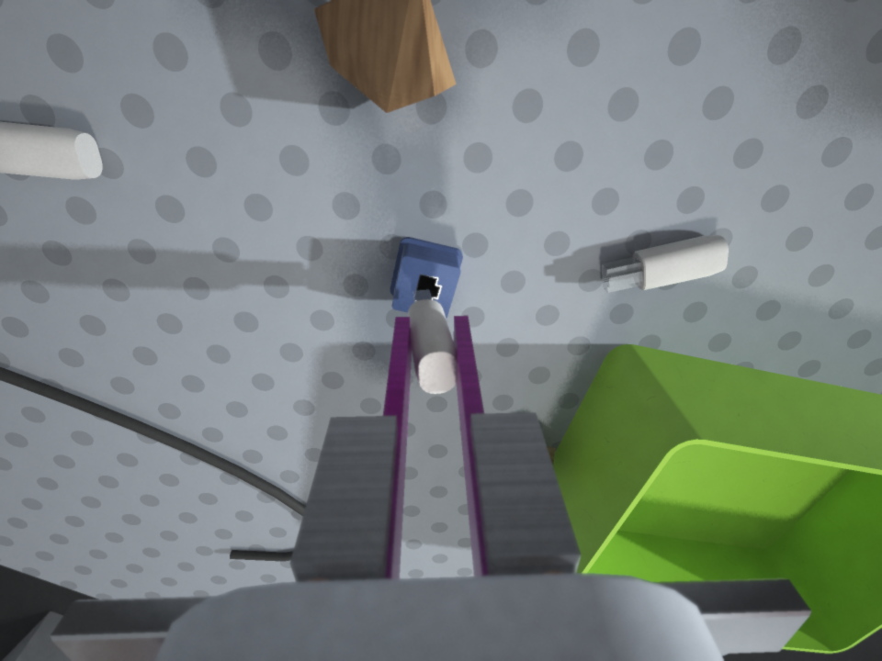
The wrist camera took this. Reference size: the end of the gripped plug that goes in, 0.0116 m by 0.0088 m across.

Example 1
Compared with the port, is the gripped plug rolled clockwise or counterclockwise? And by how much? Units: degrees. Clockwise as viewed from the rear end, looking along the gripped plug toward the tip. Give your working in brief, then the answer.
Across its tip, its midline runs from (410, 303) to (432, 302)
Matched to the port, that would run from (411, 301) to (431, 304)
So it's rolled about 15° counterclockwise
Answer: 15 degrees counterclockwise
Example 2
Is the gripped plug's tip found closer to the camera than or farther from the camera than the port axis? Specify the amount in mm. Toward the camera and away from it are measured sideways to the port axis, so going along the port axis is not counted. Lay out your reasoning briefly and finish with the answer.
Tip at (421, 302), port at (425, 289)
Gap along the axis ≈ 7.3 mm
Pushed straight in, it lands at (421, 294)
Its miss has a component of 5.5 px farther from the camera
Scale that way ≈ 2.12 px/mm
Offset = 5.5 / 2.12 = 2.6 mm
Answer: 2.6 mm farther
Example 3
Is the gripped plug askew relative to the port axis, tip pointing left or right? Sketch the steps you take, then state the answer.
Tip at (421, 302)
50 mm back along its center line: (438, 372)
If it were straight, that would be at (419, 376)
The difference has a component of 18.2 px right
At about 3.19 px/mm, that's 18.2 / 3.19 = 5.7 mm
Its rear end leans asin(5.7 / 50) = 7° that way, so its tip points left
Answer: left
